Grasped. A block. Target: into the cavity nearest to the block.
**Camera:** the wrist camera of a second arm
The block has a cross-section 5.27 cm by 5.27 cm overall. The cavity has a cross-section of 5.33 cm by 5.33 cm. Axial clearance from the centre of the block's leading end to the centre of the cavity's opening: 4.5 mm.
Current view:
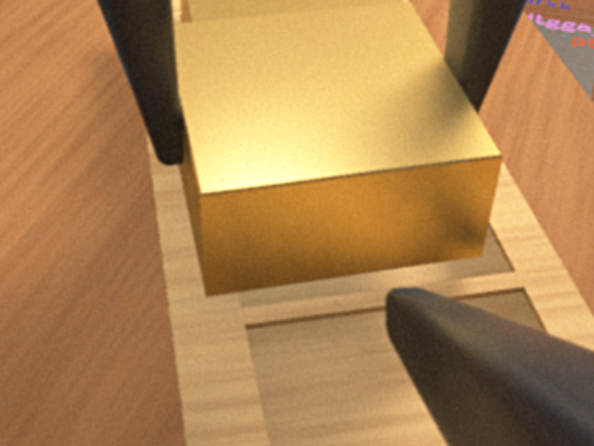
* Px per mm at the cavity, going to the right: 4.8
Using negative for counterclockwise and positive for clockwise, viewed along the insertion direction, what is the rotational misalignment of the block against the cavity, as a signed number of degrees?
-2°
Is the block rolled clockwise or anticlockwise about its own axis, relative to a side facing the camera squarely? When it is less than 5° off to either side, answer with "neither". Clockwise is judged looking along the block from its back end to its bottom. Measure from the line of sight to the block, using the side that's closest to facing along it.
Anticlockwise
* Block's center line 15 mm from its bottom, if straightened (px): (316, 125)
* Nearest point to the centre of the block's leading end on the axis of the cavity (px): (349, 183)
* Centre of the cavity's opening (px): (348, 200)
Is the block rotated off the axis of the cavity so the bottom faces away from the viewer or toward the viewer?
Away
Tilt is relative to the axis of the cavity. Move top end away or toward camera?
away
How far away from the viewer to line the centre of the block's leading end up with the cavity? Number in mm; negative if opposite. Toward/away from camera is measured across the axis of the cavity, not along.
1.4
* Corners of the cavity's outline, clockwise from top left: (205, 139), (433, 115), (516, 271), (241, 308)
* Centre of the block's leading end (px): (314, 185)
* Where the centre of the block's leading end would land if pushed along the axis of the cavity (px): (314, 203)
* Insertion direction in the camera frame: [-0.02, 0.77, 0.64]
